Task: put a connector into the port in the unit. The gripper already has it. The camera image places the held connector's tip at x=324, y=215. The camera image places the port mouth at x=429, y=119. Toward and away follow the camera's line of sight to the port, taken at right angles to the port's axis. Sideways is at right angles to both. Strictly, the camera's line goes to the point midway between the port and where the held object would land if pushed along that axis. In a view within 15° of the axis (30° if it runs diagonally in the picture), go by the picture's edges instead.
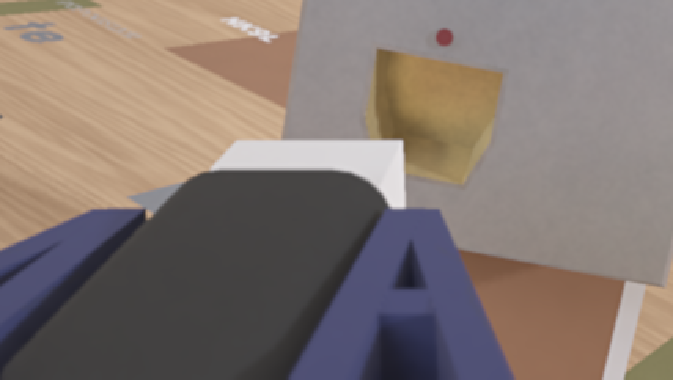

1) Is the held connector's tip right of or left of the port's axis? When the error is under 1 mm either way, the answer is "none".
left

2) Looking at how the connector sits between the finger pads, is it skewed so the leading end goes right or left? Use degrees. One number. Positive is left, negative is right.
0.0

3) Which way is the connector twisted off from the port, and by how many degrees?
Counterclockwise, 11.7°

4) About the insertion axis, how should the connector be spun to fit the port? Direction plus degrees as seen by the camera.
CW 11.7°

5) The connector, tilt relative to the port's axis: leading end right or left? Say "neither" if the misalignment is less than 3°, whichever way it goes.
neither

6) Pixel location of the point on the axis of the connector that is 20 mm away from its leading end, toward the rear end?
x=253, y=336

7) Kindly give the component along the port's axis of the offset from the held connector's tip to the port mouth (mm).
28.6 mm

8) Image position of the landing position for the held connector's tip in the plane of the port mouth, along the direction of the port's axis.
x=386, y=110

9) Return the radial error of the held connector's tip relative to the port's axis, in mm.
5.1 mm
